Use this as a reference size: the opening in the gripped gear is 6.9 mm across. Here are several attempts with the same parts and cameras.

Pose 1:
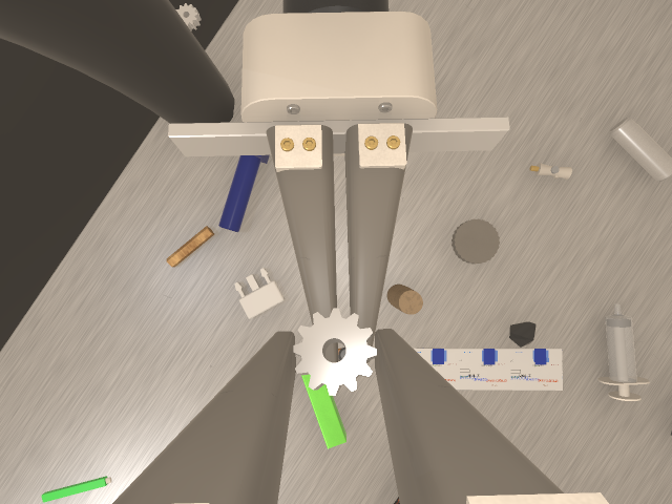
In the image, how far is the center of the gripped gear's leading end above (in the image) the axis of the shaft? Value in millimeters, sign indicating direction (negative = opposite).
0
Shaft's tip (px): (346, 354)
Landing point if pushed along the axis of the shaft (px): (336, 355)

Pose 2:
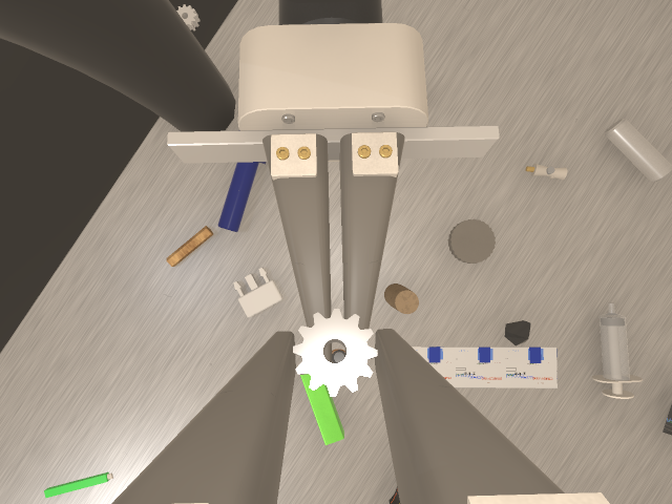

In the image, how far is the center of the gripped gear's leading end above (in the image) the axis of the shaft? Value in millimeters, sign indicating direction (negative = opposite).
1
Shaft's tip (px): (339, 357)
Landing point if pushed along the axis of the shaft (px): (335, 355)

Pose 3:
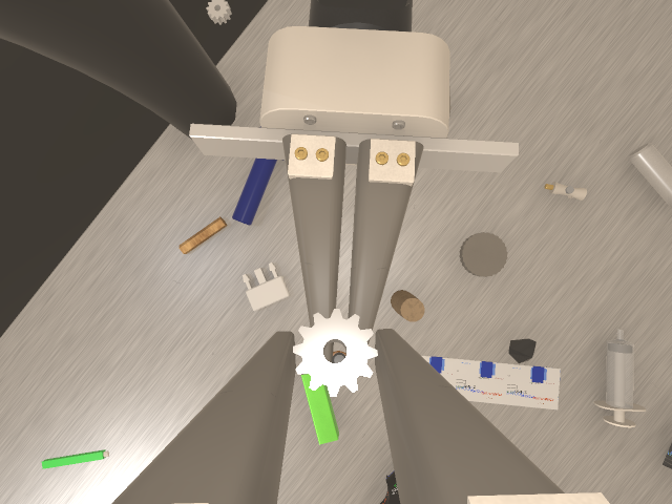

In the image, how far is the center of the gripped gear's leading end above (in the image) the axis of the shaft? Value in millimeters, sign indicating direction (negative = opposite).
1
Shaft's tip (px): (339, 360)
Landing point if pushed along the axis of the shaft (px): (335, 355)

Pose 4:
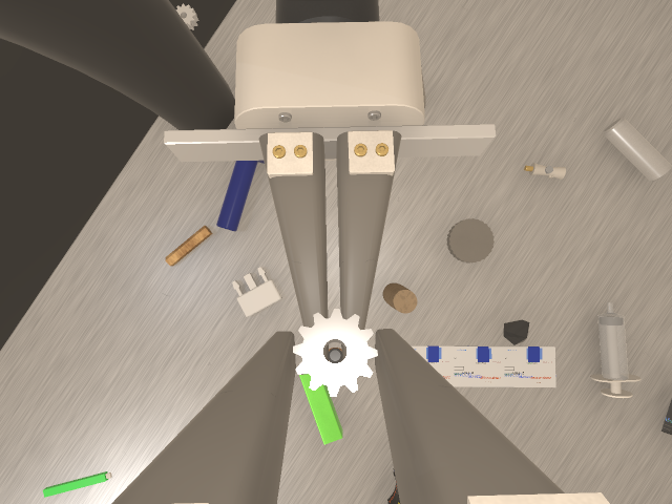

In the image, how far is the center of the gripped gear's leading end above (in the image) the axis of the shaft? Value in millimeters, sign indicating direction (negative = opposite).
0
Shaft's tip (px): (335, 355)
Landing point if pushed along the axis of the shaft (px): (335, 355)

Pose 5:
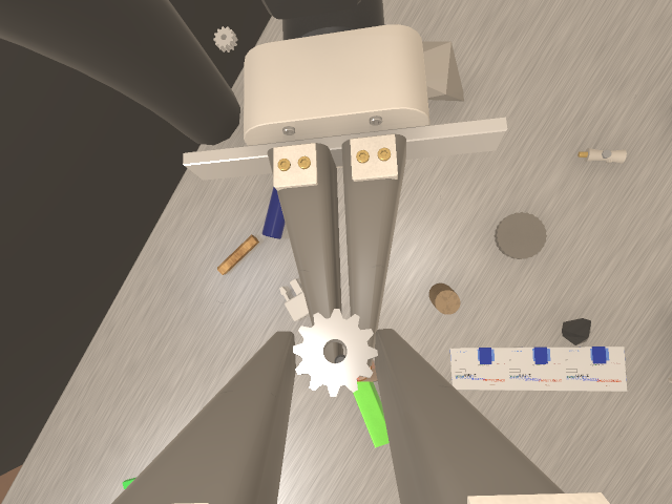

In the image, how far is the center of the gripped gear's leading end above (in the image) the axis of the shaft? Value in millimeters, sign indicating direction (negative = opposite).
2
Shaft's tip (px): (341, 362)
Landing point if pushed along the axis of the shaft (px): (341, 356)
